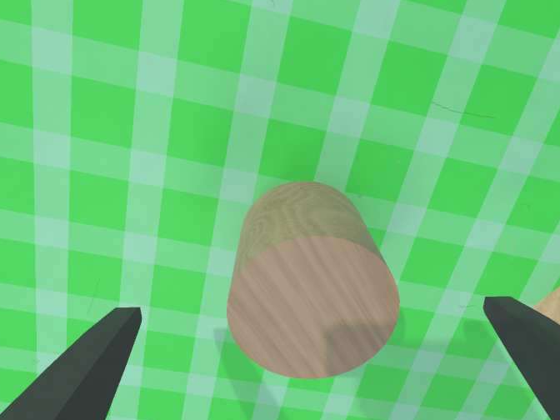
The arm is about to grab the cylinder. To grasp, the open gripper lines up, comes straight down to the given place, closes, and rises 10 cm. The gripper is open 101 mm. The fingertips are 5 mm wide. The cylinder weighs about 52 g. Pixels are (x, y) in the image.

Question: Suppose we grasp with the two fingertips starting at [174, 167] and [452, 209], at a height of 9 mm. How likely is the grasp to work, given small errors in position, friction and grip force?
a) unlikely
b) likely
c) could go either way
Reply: c
